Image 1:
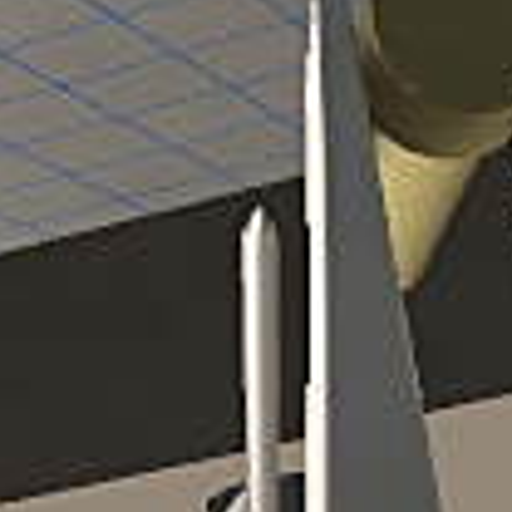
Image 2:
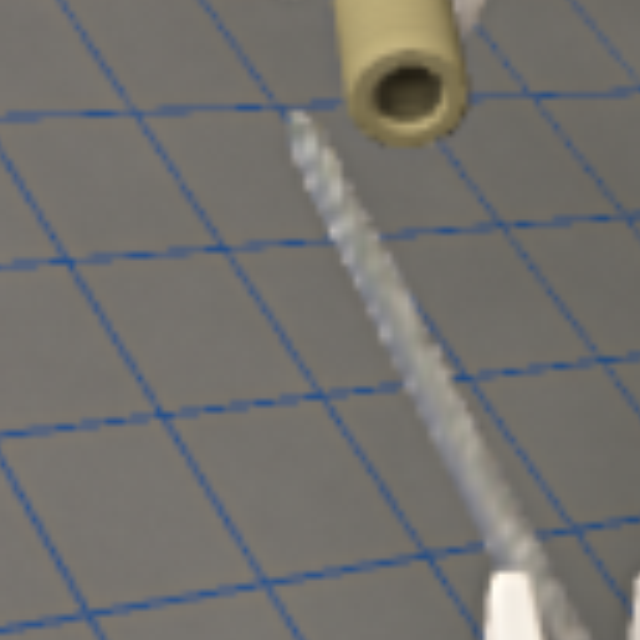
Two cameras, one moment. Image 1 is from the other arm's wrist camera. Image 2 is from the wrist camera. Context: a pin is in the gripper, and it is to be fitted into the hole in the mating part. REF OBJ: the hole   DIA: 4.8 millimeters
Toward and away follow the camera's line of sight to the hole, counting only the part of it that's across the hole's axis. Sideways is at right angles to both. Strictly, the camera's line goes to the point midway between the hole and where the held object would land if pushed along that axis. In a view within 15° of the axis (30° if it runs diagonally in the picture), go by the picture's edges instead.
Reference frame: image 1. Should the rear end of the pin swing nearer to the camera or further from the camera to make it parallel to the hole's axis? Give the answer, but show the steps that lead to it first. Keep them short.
Tip at [259, 208]
30 mm back along its center line: [261, 400]
If it were straight, that would be at [211, 354]
The difference has a component of 24.3 px nearer to the camera
At about 11.55 px/mm, that's 24.3 / 11.55 = 2.1 mm
Its rear end leans asin(2.1 / 30) = 4° that way, so its tip points further from the camera
So: Further
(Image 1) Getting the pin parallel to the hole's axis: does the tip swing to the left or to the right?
Right
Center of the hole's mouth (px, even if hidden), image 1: [369, 239]
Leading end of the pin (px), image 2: [293, 113]
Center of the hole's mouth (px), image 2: [408, 98]
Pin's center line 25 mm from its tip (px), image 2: [380, 284]
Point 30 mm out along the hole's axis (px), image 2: [450, 343]
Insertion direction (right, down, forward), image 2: [-0.01, -0.47, 0.88]
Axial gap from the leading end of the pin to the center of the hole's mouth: 1.6 mm
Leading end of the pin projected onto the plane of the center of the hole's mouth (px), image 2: [292, 102]
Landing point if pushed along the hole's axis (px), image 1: [262, 199]
